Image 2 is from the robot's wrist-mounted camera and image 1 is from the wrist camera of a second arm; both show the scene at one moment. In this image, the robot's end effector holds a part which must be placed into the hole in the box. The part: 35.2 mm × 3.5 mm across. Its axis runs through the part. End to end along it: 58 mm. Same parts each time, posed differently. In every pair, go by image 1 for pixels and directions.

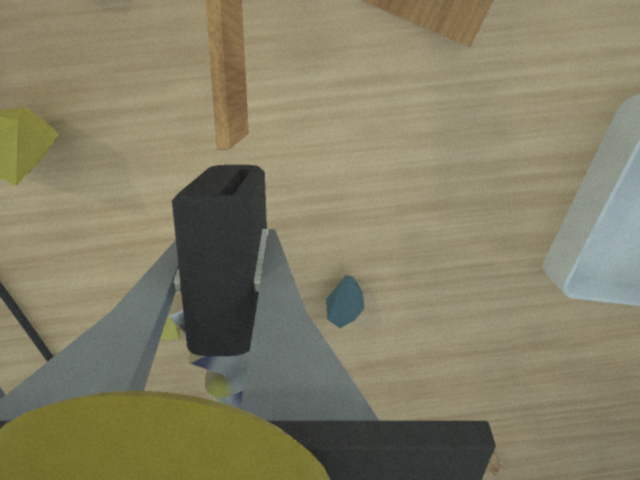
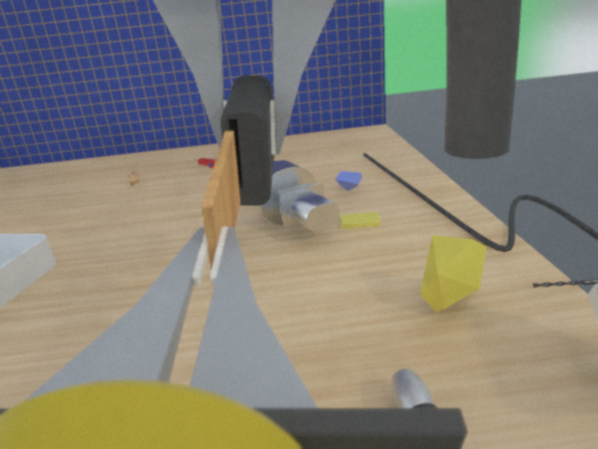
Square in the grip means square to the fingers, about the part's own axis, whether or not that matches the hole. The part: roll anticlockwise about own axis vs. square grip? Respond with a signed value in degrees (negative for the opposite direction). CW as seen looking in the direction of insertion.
0
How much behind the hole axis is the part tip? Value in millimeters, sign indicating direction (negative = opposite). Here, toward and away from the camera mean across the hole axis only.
0
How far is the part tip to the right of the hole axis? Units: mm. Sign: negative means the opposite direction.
0
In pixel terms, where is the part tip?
(234, 141)
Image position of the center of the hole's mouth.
(236, 180)

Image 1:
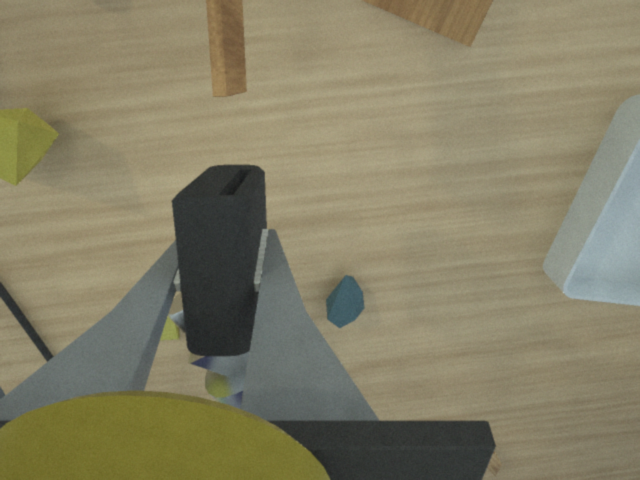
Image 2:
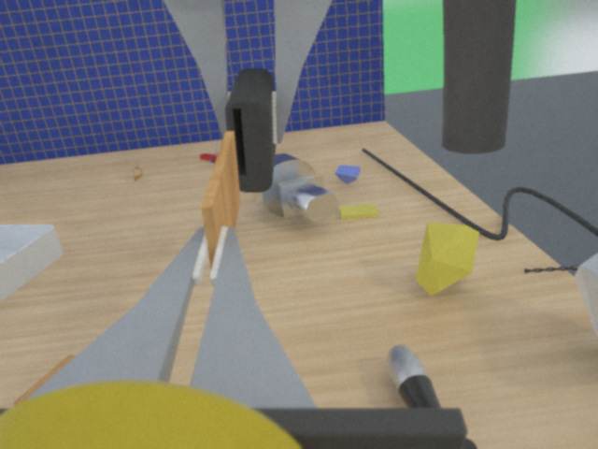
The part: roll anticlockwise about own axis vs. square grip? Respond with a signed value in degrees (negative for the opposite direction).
0
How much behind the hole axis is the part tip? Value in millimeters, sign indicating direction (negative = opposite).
0
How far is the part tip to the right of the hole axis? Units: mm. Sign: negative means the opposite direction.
0
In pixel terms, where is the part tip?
(231, 94)
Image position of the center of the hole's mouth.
(236, 180)

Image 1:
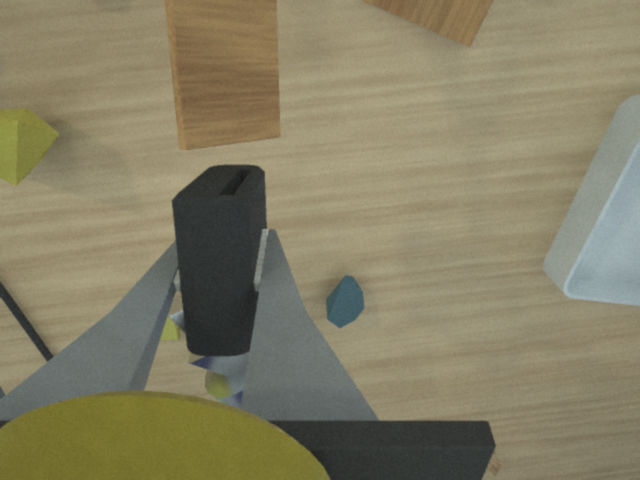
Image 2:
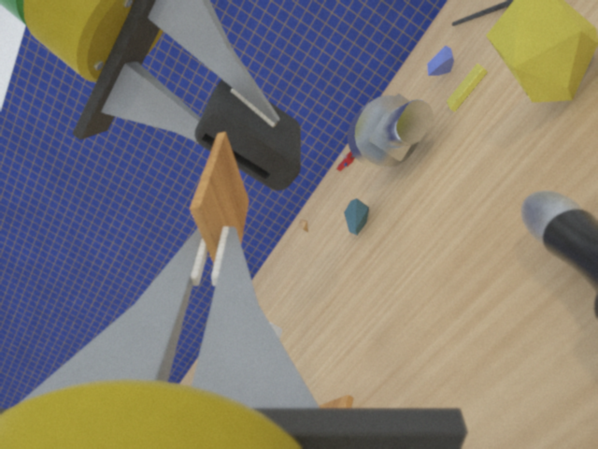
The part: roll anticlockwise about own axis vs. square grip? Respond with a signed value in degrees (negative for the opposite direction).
12
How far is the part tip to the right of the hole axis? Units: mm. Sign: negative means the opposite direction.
0
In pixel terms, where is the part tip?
(233, 142)
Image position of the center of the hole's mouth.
(236, 180)

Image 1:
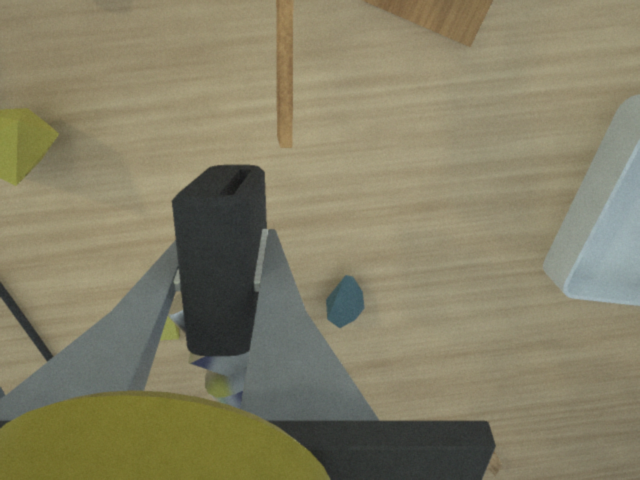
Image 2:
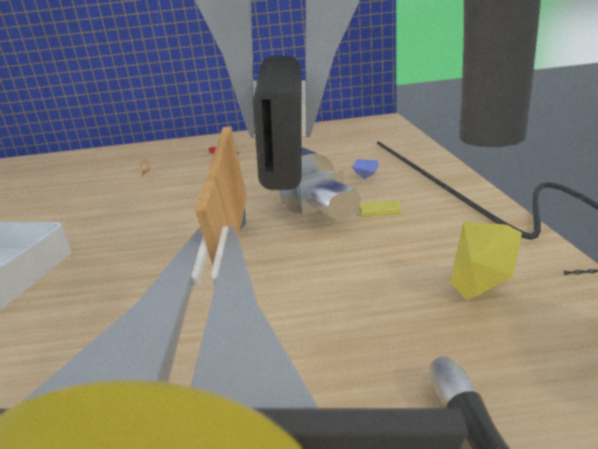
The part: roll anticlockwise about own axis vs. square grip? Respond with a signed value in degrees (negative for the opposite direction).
6
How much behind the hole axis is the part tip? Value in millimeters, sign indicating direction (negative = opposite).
5
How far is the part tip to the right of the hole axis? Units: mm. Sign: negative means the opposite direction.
15
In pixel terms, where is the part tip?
(283, 141)
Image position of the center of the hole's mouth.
(236, 180)
